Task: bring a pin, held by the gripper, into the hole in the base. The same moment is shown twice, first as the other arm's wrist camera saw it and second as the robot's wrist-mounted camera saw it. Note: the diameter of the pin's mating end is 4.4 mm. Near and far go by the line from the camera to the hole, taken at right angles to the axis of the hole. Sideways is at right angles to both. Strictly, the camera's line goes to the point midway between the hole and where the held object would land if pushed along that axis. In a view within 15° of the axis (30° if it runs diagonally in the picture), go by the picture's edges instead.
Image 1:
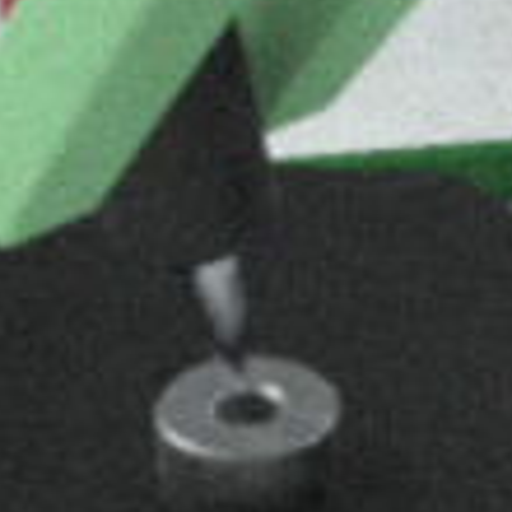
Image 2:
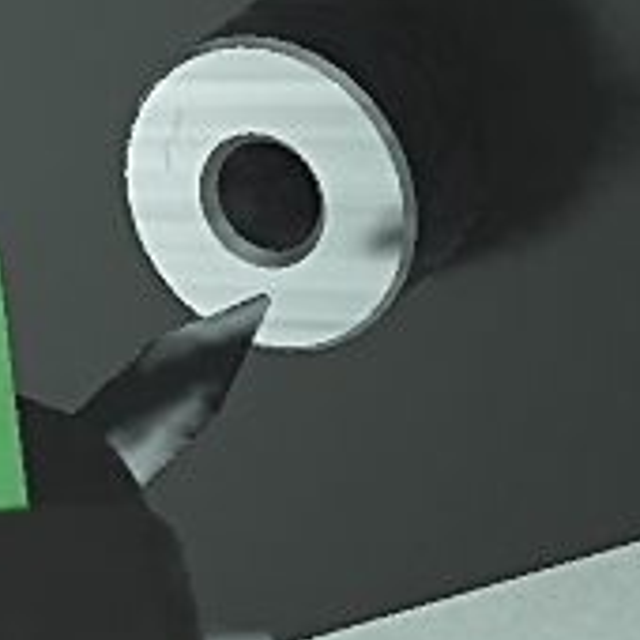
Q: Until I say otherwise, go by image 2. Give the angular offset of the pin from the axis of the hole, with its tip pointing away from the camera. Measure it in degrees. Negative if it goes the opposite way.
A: -10

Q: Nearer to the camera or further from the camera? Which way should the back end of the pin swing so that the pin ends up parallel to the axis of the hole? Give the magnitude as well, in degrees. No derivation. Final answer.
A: Nearer, 10°

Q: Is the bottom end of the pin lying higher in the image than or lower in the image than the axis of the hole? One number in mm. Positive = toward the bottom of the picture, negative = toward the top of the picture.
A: 3.6
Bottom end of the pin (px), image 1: (242, 390)
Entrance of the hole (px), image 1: (246, 403)
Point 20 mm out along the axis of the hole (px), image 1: (237, 188)
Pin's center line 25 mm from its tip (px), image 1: (170, 127)
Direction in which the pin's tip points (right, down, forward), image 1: [0.11, 0.73, 0.68]
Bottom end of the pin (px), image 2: (265, 299)
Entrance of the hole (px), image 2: (261, 201)
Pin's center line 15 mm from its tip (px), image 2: (68, 488)
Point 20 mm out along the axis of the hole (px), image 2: (23, 389)
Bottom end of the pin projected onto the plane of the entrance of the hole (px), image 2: (304, 266)
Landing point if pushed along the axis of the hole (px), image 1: (243, 428)
